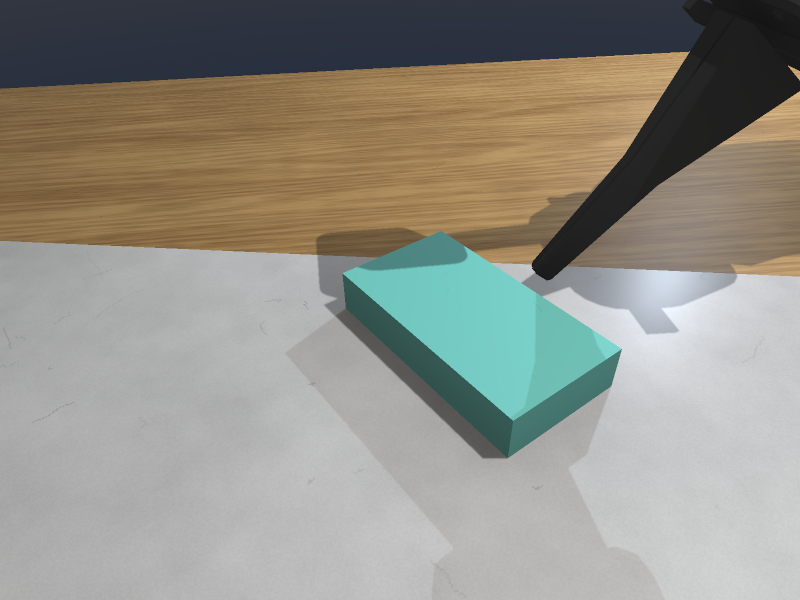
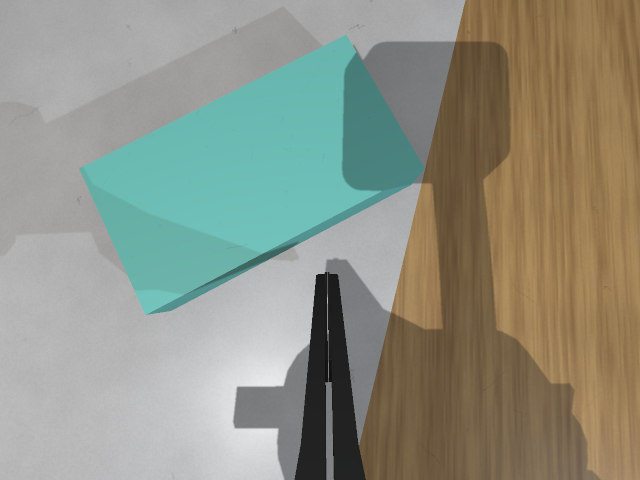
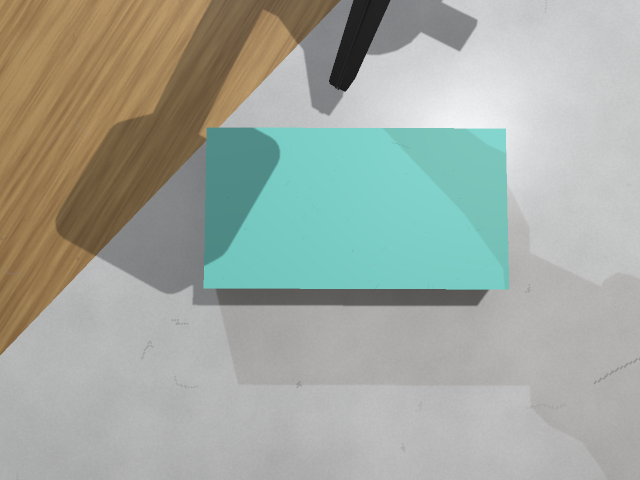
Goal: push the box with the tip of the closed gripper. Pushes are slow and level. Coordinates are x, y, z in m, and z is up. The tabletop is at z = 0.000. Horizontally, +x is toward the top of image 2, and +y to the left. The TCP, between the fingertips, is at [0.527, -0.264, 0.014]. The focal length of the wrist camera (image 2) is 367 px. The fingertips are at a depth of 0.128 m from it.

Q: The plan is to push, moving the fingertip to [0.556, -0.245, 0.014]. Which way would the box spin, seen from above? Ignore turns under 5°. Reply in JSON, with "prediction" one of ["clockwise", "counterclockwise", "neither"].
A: {"prediction": "neither"}
